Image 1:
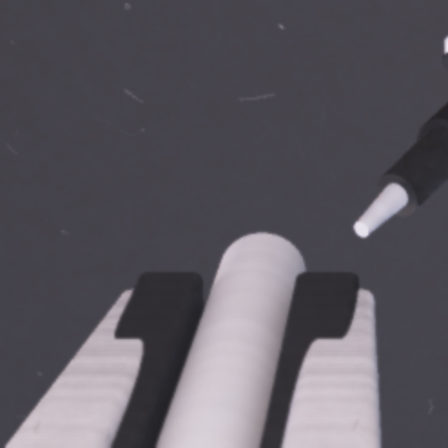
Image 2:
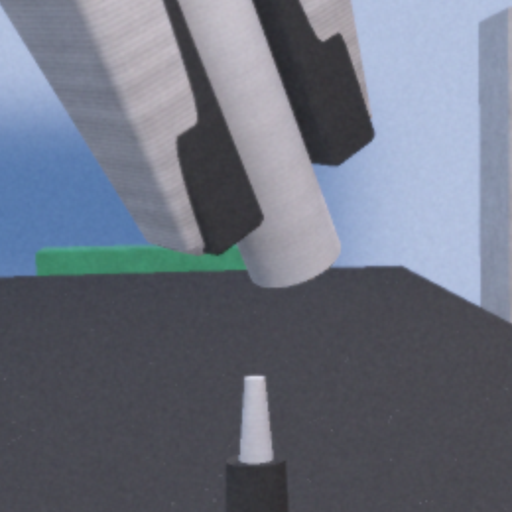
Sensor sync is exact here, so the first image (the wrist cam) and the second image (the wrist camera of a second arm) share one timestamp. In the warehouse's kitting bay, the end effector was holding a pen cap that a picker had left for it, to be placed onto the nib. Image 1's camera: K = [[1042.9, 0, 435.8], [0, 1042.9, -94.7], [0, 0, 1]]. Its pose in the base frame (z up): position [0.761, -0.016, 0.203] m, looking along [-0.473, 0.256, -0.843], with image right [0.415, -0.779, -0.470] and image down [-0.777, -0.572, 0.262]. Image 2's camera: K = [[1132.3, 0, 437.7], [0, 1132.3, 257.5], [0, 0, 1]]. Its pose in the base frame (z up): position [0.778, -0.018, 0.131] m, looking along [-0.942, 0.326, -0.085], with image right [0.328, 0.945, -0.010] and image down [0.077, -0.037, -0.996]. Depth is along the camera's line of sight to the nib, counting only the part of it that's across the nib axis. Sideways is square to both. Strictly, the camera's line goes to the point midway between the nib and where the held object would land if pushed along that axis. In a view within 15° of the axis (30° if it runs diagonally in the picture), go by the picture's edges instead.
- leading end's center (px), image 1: x=263, y=270
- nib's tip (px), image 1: x=361, y=229
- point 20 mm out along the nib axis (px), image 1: x=259, y=329
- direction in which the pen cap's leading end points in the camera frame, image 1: [-0.01, -0.20, 0.98]
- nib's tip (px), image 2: x=254, y=377
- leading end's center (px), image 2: x=296, y=262
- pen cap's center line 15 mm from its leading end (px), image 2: x=246, y=135
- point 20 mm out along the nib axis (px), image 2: x=251, y=177
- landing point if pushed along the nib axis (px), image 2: x=298, y=368
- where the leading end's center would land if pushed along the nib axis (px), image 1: x=318, y=220

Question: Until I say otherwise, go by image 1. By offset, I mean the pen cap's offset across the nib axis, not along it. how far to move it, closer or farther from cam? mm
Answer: closer, 4.8 mm

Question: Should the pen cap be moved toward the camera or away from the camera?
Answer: toward the camera

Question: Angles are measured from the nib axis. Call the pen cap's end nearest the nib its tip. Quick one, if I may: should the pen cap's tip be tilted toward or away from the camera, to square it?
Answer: Toward

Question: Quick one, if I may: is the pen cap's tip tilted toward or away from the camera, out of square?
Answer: Away

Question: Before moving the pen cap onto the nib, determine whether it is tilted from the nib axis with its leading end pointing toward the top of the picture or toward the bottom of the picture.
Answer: up

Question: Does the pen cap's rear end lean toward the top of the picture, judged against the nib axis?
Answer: no

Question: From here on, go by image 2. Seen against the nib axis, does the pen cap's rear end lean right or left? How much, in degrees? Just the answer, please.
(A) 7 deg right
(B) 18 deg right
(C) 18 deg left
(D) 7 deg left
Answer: C

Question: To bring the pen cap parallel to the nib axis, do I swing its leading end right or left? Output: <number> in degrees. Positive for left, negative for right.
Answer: 18

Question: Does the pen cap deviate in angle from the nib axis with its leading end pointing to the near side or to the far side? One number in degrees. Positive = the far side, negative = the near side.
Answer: 24

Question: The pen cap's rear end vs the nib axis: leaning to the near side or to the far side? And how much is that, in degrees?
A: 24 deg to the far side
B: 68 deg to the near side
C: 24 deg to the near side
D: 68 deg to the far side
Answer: C
